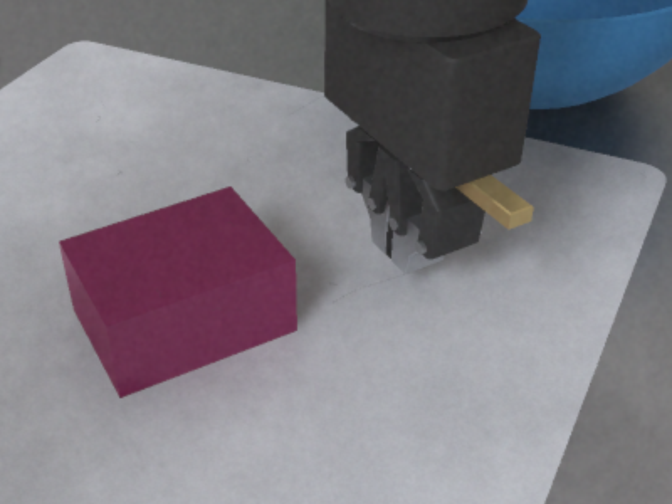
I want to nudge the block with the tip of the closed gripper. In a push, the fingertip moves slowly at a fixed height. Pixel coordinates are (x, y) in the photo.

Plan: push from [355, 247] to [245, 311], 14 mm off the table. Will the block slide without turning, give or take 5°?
No
